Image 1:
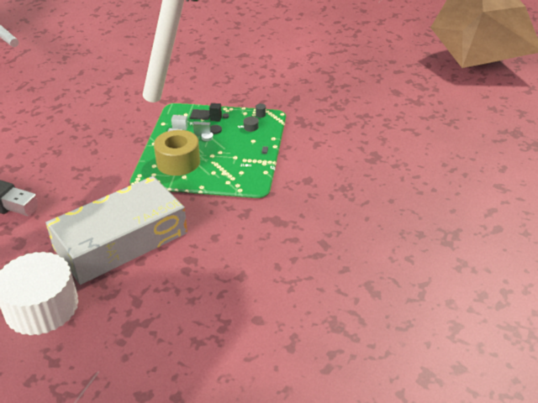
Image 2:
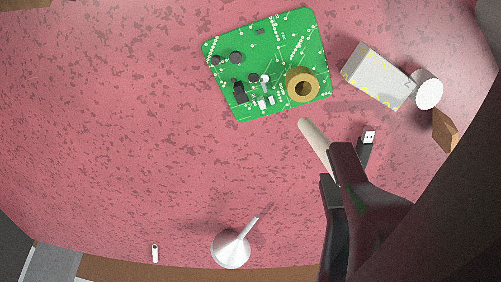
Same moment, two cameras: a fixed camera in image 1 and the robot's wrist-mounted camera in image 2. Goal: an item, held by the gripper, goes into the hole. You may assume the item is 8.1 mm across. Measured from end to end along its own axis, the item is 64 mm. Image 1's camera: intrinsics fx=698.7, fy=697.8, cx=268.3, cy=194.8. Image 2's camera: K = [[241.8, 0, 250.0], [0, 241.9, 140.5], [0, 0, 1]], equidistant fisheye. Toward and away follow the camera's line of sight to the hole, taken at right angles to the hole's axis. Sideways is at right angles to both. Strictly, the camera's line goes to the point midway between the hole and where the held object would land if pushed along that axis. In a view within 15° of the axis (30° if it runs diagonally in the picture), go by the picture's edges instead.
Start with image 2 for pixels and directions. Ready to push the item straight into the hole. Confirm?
Not yet. Swing the item's tail end 8° to the left and 18° further from the camera, pivoting on its leading end. Shift the item 6.0 mm to the right and 10.0 mm nearer to the camera. Then push it straight in.
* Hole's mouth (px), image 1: (176, 141)
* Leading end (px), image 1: (152, 95)
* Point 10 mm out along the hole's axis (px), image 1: (173, 123)
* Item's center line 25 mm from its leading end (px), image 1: (161, 53)
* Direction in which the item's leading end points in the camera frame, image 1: [-0.28, 0.61, 0.74]
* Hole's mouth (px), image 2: (303, 88)
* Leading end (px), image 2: (304, 123)
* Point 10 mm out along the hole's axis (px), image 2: (306, 96)
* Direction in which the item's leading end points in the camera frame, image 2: [-0.01, -0.33, 0.94]
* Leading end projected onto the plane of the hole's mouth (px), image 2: (298, 104)
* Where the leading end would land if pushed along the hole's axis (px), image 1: (157, 133)
